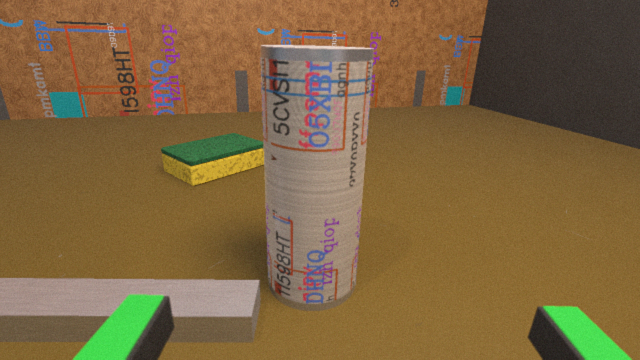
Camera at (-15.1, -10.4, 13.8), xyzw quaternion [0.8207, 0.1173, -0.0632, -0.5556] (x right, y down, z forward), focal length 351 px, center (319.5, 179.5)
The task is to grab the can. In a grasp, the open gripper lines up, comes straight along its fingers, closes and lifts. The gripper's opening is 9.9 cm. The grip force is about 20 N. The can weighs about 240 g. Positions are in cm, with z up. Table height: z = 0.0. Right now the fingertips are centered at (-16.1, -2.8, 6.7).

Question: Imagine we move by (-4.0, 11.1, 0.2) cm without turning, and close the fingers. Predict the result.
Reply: It's held firmly, and lifts cleanly.

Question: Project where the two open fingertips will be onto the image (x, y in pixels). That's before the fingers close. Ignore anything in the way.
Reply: (234, 162) and (404, 167)
